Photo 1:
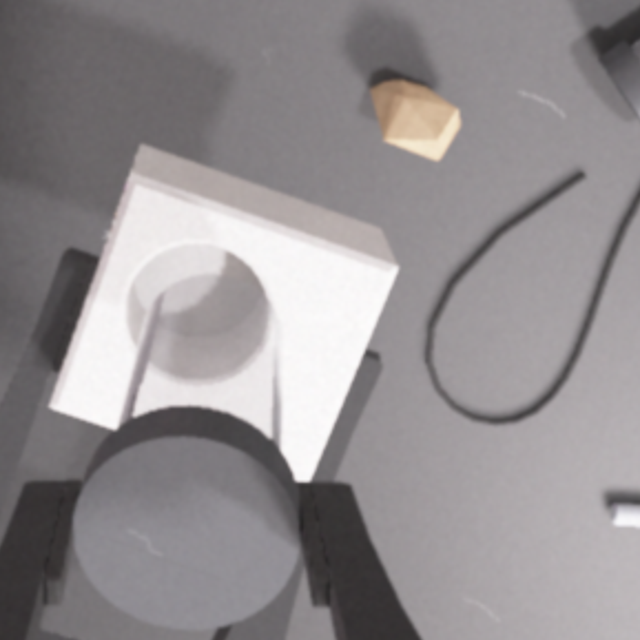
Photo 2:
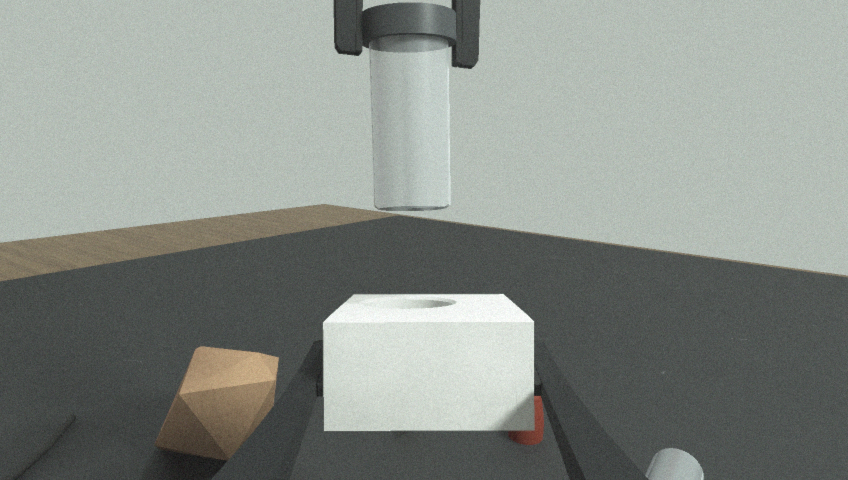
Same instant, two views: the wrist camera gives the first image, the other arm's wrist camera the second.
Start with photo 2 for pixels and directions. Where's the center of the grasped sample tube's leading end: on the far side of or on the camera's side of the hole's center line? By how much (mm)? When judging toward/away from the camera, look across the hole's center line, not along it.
Far side, 7 mm

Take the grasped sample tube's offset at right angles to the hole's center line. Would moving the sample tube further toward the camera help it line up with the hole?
Yes

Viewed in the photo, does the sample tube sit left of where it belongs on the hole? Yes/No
No

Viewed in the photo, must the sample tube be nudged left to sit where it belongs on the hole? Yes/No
Yes

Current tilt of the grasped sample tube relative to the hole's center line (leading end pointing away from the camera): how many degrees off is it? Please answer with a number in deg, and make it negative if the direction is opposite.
6

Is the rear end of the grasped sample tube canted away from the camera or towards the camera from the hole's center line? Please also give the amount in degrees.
Towards, 6°

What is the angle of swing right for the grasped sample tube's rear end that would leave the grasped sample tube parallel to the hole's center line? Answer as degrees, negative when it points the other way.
1

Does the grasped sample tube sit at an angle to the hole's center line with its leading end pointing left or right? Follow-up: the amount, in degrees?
Right, 1°

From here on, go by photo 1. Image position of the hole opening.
(196, 314)

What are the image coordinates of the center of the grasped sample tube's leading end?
(213, 336)

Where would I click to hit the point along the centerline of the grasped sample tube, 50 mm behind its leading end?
(191, 492)

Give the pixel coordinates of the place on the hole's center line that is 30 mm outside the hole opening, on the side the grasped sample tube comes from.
(193, 368)

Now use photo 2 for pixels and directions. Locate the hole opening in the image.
(408, 302)

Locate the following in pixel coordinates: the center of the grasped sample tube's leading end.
(412, 208)

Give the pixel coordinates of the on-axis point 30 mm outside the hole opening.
(407, 207)

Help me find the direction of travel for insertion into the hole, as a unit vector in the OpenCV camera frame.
[0.00, 1.00, 0.02]

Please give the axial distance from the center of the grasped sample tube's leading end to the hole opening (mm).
30 mm

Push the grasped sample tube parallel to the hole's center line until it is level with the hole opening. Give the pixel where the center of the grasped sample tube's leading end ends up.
(412, 299)

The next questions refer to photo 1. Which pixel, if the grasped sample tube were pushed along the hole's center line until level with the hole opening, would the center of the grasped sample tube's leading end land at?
(214, 285)

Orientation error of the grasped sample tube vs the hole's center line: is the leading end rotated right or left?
Right

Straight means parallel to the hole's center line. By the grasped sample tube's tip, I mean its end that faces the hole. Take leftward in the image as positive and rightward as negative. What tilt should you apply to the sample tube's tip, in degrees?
3°
